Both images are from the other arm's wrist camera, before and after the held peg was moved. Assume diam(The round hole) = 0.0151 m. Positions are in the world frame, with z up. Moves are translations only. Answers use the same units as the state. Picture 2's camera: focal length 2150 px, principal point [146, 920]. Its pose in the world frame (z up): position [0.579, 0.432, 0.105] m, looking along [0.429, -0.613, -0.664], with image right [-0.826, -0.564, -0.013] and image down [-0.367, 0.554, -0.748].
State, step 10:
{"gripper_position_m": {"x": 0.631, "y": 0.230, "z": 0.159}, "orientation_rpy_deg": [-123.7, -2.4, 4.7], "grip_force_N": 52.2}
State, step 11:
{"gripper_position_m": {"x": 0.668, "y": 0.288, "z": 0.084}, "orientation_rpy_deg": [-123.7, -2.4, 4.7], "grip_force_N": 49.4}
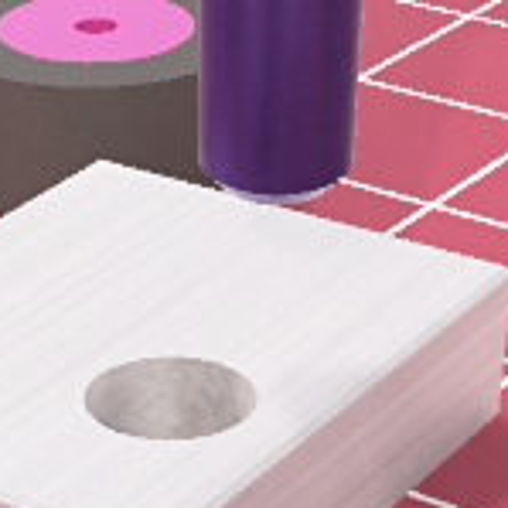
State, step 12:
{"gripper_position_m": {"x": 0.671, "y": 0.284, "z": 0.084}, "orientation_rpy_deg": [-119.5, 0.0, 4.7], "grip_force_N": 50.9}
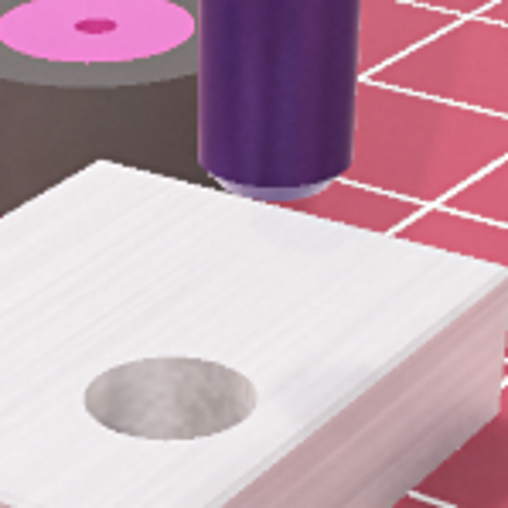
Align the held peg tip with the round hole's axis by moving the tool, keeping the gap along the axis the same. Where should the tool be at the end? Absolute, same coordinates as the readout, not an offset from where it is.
{"x": 0.674, "y": 0.296, "z": 0.084}
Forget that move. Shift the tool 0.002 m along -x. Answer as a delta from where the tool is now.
{"x": -0.002, "y": 0.000, "z": 0.000}
